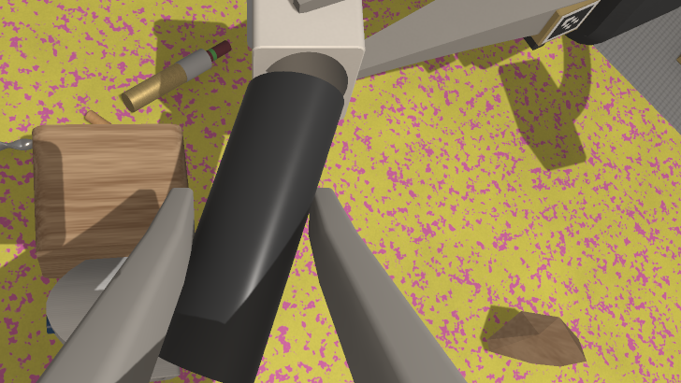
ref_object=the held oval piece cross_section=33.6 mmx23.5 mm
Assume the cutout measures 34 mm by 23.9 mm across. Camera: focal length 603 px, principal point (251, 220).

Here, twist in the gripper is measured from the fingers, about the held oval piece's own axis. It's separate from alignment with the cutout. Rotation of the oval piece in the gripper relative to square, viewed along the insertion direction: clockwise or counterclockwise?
Clockwise

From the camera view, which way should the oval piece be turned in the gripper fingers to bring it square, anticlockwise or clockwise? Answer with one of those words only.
anticlockwise

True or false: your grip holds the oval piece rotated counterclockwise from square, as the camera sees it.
False

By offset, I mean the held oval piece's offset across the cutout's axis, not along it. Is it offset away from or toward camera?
Toward

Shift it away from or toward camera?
Away

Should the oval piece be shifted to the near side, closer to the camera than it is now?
No

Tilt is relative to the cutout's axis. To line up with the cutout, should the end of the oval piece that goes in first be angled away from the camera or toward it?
away

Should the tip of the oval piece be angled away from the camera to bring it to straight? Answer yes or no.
yes

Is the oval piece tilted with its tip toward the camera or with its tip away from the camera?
It's tilted 6° with its tip toward the camera.

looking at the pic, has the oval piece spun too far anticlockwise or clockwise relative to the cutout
clockwise

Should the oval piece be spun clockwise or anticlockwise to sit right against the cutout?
anticlockwise

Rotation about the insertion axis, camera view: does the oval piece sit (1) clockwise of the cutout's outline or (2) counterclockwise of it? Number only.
1

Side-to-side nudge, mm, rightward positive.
2.5 mm

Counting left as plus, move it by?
-2.5 mm

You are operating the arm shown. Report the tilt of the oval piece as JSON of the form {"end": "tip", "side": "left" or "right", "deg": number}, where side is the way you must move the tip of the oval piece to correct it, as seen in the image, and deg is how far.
{"end": "tip", "side": "left", "deg": 19}

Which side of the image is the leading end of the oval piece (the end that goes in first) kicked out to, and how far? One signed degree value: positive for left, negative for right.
-19°

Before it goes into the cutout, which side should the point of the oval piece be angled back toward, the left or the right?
It should be angled back toward the left.
